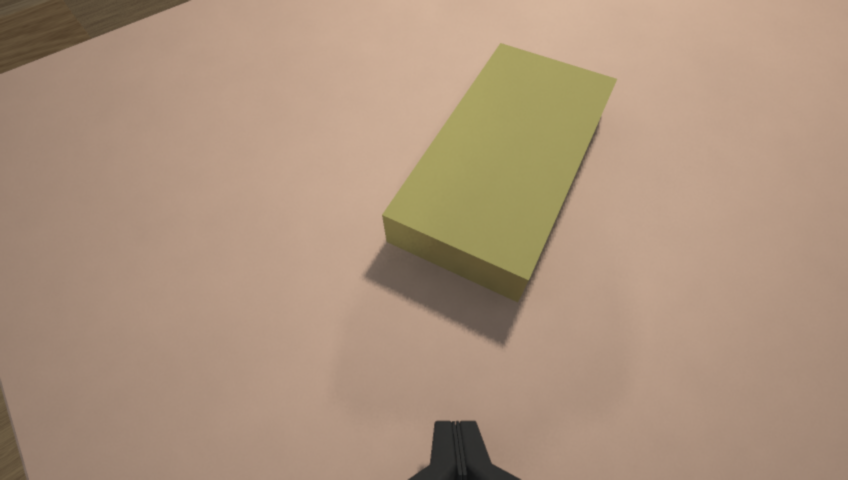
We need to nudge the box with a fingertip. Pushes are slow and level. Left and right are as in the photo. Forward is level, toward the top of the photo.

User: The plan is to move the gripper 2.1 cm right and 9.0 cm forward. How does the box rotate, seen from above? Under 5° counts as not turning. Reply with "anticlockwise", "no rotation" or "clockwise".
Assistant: no rotation

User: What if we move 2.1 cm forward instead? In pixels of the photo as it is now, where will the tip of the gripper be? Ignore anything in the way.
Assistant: (453, 382)

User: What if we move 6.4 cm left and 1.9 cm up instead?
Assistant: (258, 438)

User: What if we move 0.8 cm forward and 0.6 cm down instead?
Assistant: (453, 420)

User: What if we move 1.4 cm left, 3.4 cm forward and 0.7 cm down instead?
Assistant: (417, 355)
